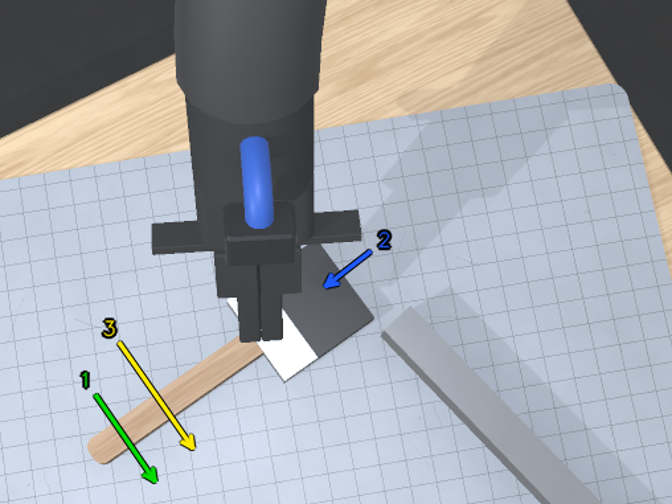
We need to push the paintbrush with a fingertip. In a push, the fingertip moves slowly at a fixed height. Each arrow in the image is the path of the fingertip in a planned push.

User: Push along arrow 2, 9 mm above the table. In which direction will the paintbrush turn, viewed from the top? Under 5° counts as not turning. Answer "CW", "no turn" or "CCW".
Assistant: no turn

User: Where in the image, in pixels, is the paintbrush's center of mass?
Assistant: [255, 342]

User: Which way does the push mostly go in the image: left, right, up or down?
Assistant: left

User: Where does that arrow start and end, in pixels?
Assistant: From [370, 251] to [326, 285]
